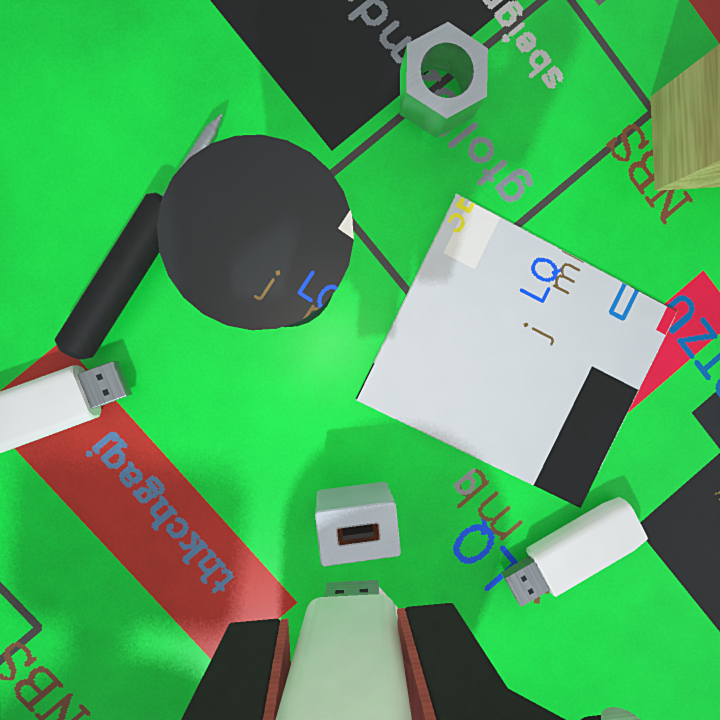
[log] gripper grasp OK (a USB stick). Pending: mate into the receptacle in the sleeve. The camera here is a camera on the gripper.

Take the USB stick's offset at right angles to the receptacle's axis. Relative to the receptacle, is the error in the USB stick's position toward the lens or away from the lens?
Toward the lens
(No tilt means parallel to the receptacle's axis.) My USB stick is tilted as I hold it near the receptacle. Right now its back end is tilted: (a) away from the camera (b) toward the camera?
b
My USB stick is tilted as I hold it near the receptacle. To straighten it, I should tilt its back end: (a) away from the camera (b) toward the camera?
a
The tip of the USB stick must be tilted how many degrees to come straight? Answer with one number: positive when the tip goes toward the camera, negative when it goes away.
+8°
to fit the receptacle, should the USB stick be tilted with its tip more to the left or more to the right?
left
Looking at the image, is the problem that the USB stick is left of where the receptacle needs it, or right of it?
It's left of it.
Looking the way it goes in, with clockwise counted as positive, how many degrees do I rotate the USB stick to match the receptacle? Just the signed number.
-3
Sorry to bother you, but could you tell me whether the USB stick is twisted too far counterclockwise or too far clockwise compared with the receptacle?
Clockwise
